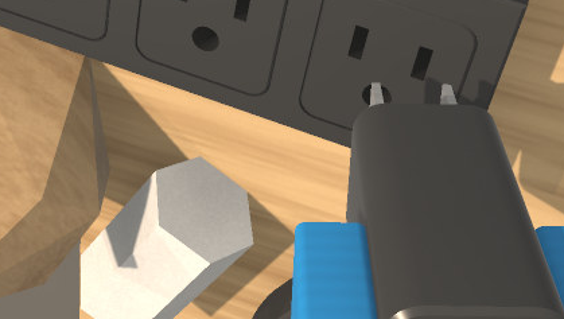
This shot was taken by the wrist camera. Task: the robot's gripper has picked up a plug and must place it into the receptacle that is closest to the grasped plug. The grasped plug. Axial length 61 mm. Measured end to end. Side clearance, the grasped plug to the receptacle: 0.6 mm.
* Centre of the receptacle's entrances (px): (383, 73)
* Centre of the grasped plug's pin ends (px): (407, 121)
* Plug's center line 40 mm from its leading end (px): (441, 275)
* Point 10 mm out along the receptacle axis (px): (372, 103)
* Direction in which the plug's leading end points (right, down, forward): [-0.01, -0.44, 0.90]
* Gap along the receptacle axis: 12.4 mm
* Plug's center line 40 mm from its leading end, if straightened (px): (355, 280)
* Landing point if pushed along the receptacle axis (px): (419, 83)

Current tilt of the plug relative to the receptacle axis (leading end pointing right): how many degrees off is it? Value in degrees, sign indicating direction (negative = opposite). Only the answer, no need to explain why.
-17

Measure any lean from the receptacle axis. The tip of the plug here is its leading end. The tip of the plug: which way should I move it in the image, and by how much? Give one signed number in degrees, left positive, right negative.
-17°

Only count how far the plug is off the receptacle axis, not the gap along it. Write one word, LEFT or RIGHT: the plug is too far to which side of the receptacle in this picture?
RIGHT

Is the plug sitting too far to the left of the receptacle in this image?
No

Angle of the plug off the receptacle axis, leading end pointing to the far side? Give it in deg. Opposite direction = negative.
8

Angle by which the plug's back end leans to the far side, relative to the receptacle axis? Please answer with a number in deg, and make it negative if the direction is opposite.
-8

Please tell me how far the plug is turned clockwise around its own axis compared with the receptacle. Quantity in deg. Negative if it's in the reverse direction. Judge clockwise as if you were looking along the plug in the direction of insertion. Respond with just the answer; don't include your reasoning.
-9

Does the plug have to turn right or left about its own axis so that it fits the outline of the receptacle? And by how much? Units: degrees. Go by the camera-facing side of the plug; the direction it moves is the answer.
Right, 9°
